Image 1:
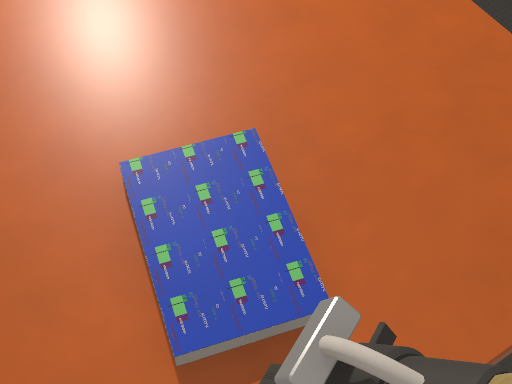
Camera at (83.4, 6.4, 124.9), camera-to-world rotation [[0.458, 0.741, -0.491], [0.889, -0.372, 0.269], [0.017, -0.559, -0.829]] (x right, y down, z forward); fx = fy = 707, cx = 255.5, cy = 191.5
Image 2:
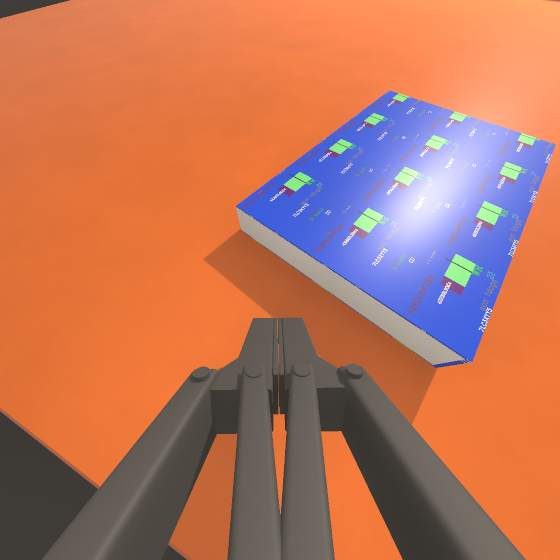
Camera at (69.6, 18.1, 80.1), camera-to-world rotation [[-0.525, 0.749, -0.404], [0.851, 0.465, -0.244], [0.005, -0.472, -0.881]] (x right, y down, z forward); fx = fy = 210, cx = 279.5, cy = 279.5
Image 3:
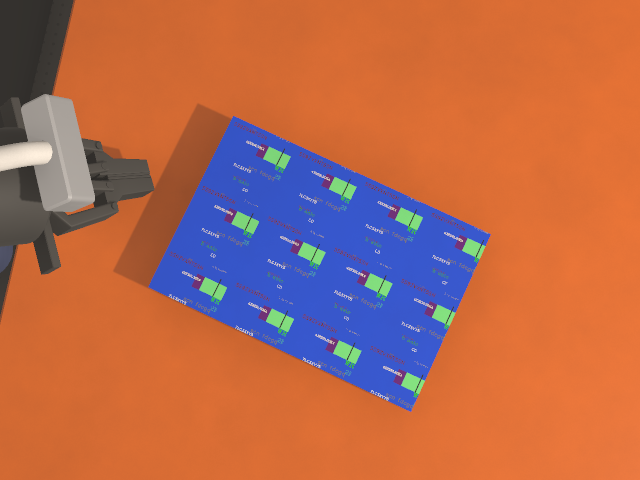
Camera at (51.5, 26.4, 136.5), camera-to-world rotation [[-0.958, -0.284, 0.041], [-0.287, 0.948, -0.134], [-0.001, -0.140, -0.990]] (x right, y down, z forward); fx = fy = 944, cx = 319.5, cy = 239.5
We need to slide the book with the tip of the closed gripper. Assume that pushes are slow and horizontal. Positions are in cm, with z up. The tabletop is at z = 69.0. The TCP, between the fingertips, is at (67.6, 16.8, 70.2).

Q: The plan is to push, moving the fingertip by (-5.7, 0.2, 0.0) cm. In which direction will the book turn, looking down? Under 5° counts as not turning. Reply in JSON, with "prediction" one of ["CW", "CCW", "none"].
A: {"prediction": "none"}

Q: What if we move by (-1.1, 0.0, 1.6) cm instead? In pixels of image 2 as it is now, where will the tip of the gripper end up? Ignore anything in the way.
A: (291, 301)
